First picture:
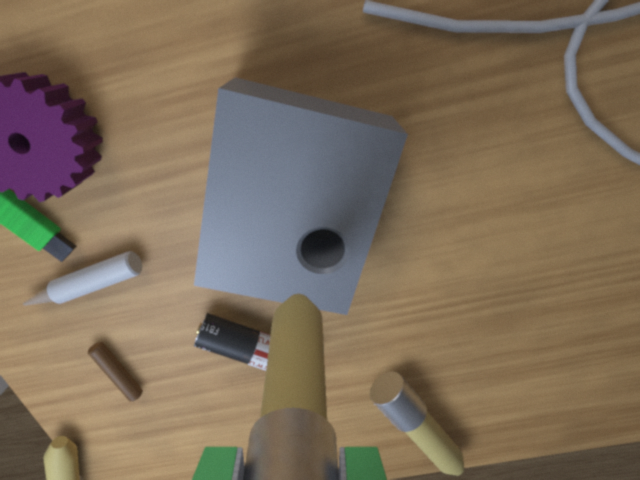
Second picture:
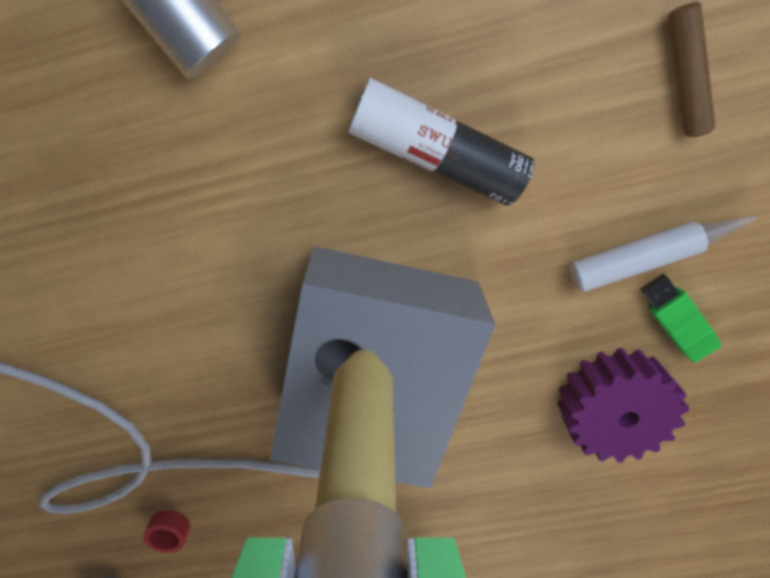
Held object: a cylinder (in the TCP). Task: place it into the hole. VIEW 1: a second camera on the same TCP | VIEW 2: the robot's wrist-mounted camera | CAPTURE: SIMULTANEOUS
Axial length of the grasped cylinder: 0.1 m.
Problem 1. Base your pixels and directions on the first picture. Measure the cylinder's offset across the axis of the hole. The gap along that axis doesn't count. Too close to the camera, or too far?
Too far.

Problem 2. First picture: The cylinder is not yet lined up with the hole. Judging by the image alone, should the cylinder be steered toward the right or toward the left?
Toward the right

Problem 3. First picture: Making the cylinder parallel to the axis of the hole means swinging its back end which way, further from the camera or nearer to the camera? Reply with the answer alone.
Further

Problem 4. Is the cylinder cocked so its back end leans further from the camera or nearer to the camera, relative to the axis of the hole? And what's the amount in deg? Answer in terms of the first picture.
2° nearer
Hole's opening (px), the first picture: (322, 251)
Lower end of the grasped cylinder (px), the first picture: (298, 303)
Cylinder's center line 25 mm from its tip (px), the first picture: (296, 339)
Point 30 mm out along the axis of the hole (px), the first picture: (324, 286)
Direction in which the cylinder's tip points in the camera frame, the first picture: [-0.01, -0.44, 0.90]
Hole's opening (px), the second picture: (339, 363)
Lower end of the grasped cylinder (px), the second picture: (364, 361)
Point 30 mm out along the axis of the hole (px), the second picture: (333, 412)
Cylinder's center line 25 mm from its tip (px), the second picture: (361, 407)
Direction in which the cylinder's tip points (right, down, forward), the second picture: [0.01, -0.48, 0.88]
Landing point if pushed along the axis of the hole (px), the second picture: (365, 332)
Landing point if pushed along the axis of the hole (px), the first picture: (299, 279)
